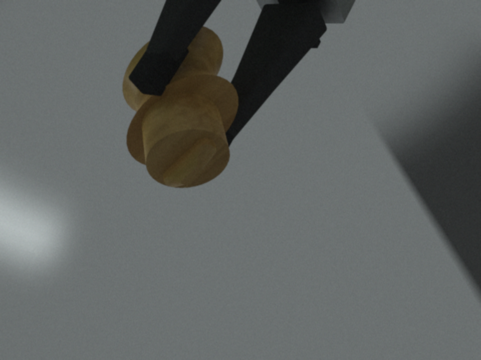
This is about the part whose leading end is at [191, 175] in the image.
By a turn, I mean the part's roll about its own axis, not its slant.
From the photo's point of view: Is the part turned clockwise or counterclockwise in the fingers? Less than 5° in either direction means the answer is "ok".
counterclockwise
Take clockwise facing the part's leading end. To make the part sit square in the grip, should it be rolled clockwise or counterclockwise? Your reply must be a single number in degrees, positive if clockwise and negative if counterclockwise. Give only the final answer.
19.7
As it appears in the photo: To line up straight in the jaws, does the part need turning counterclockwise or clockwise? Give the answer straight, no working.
clockwise
